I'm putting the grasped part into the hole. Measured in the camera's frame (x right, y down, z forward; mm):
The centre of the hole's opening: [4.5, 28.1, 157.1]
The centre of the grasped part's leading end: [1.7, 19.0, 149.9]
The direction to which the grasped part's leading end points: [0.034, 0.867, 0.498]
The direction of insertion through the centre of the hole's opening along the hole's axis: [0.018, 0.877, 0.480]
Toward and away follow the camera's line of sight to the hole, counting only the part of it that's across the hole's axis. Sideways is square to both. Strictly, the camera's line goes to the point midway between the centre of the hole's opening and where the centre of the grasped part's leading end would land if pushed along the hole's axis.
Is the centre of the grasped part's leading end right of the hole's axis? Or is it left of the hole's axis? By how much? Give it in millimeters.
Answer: 2.7 mm left
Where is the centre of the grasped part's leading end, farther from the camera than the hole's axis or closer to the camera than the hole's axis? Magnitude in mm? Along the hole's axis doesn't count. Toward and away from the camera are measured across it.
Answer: 2.0 mm closer
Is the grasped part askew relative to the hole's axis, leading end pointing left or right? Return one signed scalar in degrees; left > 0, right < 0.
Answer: -0.9
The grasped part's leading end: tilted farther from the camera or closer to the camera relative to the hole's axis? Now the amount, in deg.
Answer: 1.2° farther
